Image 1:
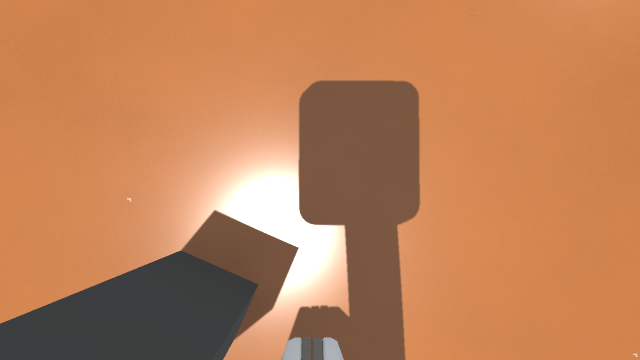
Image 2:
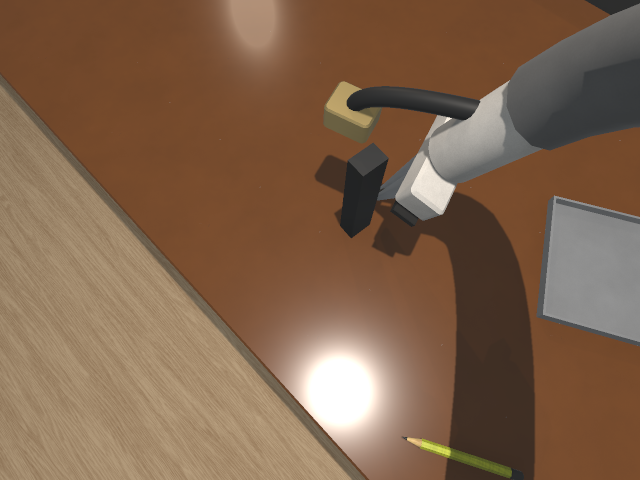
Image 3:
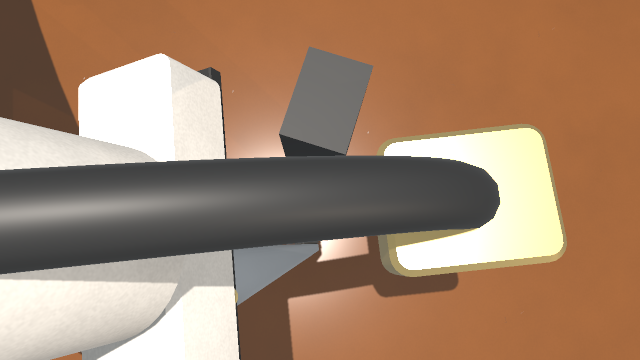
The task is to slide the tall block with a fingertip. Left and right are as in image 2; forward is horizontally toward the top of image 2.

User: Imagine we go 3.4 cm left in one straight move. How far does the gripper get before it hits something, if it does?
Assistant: About 1.5 cm
